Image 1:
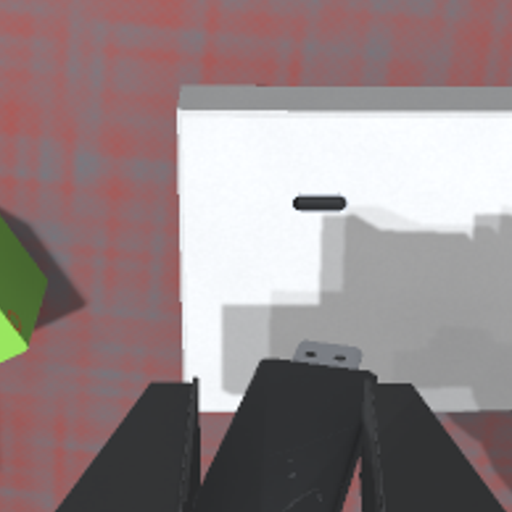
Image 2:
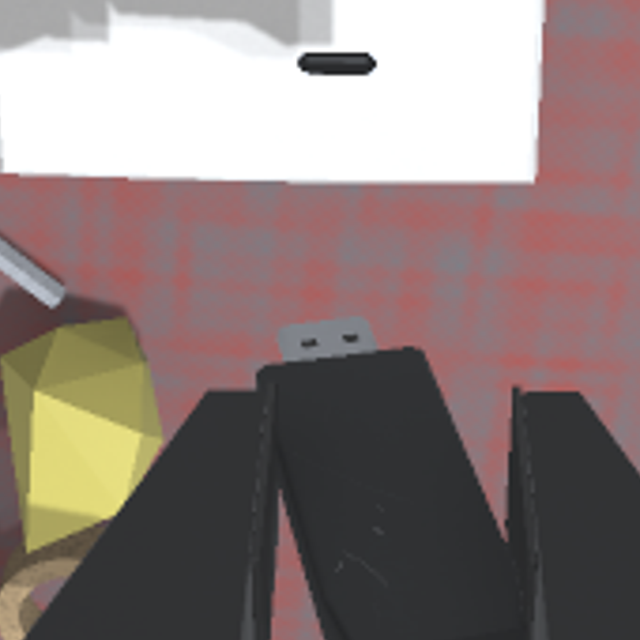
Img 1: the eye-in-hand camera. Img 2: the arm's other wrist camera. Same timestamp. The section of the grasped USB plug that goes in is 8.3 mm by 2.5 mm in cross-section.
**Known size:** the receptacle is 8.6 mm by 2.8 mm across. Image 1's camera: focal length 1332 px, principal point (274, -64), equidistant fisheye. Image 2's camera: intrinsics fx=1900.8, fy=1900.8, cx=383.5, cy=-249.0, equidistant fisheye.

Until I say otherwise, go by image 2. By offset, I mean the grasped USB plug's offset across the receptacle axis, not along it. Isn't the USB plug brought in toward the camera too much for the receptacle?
No
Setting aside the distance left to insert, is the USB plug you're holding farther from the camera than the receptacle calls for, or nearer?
Farther
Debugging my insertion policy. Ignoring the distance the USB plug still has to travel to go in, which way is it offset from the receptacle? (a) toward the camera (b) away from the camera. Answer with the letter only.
b
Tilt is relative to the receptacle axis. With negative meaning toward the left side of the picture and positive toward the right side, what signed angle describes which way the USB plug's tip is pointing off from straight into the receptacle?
-14°
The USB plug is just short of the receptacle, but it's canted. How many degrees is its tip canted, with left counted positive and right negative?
+14°
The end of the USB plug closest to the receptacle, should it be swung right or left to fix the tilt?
It should be swung right.
